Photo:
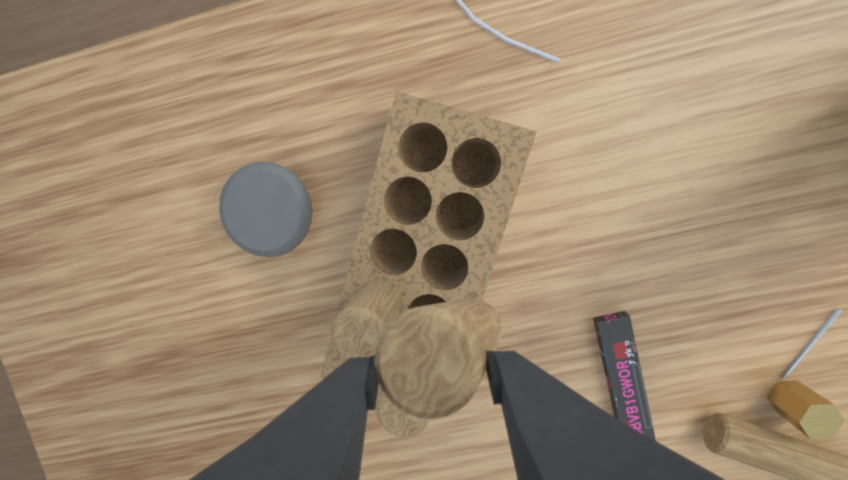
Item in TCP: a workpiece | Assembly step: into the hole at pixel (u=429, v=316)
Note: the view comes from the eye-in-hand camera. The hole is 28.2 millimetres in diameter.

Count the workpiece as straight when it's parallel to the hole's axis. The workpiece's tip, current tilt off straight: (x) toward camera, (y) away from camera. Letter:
y
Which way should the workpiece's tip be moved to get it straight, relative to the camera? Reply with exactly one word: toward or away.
toward
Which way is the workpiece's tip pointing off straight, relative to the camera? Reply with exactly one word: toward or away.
away
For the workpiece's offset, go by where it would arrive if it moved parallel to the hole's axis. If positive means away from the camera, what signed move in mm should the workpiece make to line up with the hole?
+18 mm
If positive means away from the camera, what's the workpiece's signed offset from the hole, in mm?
-18 mm
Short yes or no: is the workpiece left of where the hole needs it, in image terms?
No
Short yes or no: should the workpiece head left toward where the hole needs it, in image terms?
Yes
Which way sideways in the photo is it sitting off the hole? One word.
right
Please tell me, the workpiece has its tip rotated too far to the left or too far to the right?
Too far to the right.
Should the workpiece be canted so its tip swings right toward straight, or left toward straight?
Left
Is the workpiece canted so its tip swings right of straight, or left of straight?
Right
